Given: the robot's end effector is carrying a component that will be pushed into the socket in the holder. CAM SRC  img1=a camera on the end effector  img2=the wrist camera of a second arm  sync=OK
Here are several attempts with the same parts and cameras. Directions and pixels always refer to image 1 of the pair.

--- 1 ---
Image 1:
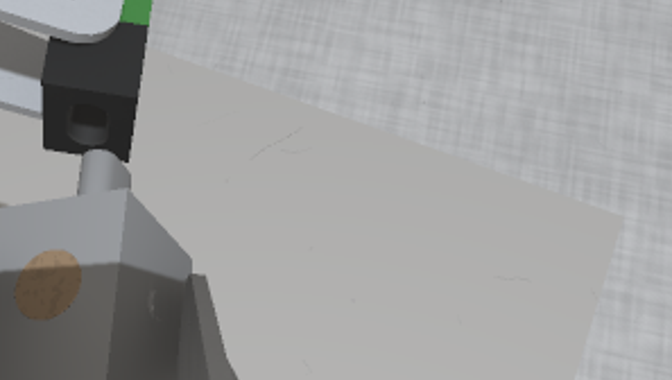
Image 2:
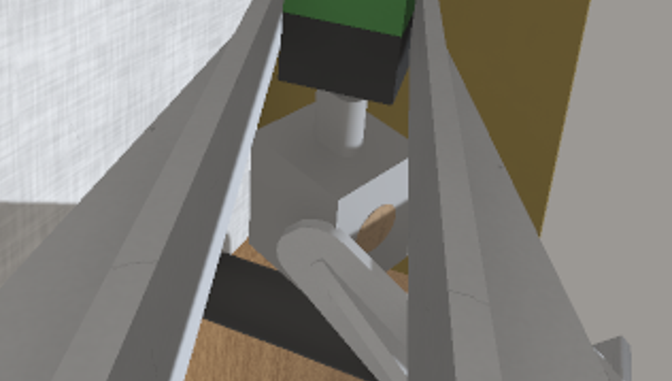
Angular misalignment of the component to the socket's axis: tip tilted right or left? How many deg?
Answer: 2° left
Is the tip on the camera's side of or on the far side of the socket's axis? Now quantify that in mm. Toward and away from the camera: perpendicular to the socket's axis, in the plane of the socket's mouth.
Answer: 1.4 mm to the far side
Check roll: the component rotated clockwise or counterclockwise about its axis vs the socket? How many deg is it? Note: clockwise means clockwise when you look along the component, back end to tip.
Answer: 30° counterclockwise
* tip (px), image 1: (107, 166)

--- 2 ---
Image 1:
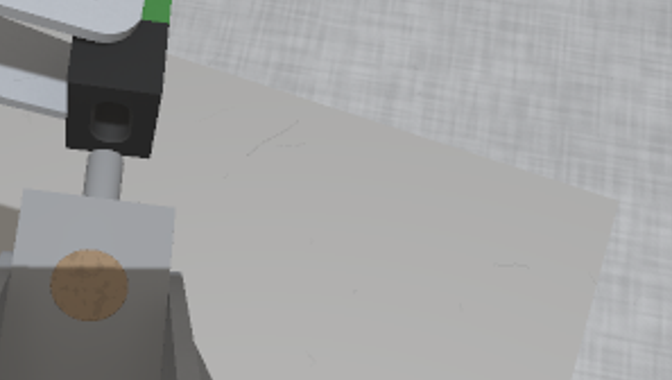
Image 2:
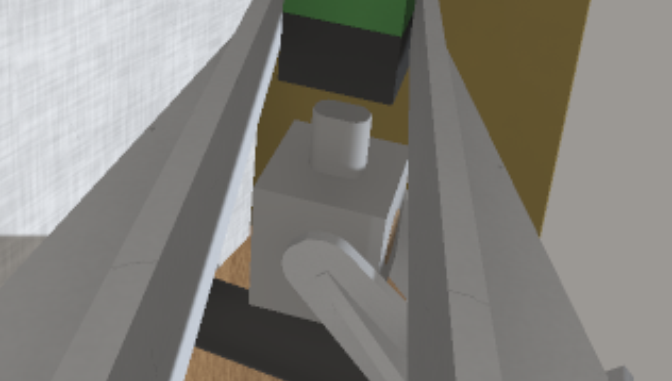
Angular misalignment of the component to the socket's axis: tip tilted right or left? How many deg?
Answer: 0°
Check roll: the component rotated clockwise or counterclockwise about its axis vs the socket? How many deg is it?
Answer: 0°
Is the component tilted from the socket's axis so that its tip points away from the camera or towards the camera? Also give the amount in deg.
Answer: 0°
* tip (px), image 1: (105, 166)

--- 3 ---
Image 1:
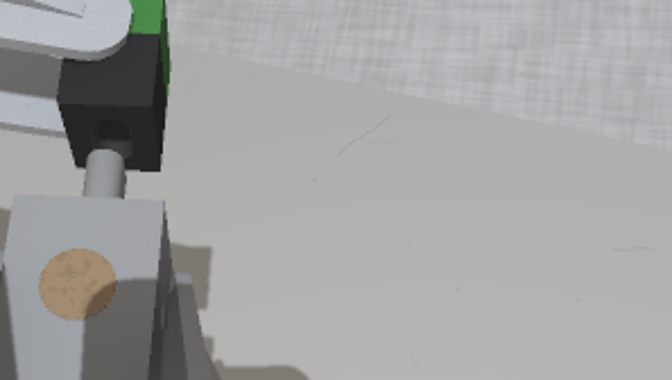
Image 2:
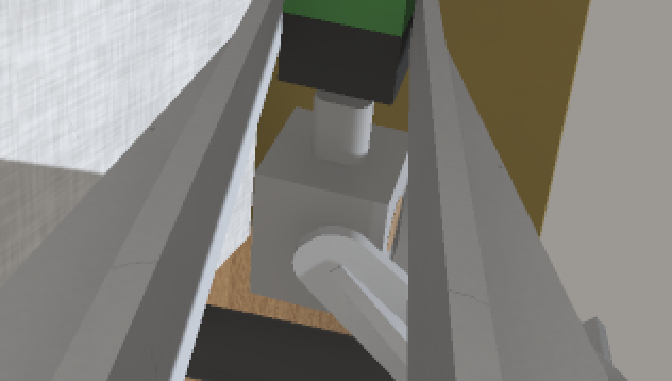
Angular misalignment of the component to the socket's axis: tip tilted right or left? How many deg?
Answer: 0°
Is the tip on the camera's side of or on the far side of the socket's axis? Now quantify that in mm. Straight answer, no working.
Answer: 0.0 mm
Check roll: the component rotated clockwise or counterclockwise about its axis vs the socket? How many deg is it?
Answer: 0°
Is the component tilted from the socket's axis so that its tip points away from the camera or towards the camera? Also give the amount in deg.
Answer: 0°
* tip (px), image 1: (107, 166)
